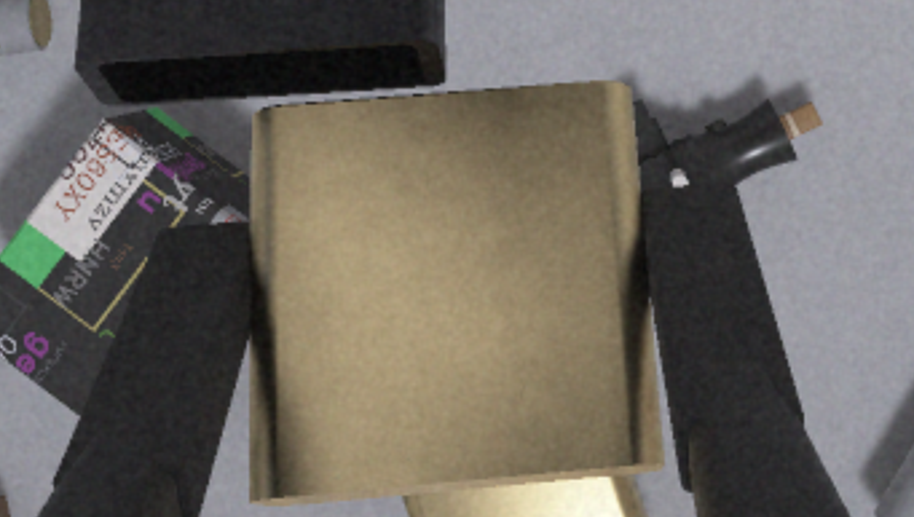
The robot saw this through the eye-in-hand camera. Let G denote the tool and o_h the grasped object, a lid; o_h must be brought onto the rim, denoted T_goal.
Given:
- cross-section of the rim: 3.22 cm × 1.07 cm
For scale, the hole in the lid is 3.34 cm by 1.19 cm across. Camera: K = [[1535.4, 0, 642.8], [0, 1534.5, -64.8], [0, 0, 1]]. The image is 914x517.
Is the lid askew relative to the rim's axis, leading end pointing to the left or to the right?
Left
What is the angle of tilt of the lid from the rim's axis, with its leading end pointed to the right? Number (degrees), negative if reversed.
-1.5
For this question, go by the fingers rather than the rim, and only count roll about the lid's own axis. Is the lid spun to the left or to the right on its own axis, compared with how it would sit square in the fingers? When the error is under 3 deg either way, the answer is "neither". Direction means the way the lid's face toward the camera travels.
neither
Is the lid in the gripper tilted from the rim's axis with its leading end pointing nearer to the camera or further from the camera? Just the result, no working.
Nearer
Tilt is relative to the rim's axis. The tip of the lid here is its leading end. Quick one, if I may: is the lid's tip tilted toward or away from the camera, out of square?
Toward
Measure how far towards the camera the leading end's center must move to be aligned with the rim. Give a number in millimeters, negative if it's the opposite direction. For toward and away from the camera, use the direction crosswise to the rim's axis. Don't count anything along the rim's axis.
7.3
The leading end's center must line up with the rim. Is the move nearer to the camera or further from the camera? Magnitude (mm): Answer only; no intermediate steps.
Nearer, 7.3 mm
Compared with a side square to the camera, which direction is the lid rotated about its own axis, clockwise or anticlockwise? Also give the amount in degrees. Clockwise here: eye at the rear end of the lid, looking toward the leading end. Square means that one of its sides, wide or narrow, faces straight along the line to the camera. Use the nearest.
Anticlockwise, 4.2 deg
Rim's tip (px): (266, 74)
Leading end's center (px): (446, 112)
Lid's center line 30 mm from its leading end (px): (460, 434)
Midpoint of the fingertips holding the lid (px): (453, 234)
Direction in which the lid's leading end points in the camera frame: [-0.09, -0.92, 0.37]
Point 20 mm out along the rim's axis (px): (257, 290)
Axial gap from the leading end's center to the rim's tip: 1.0 mm
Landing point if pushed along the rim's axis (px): (446, 102)
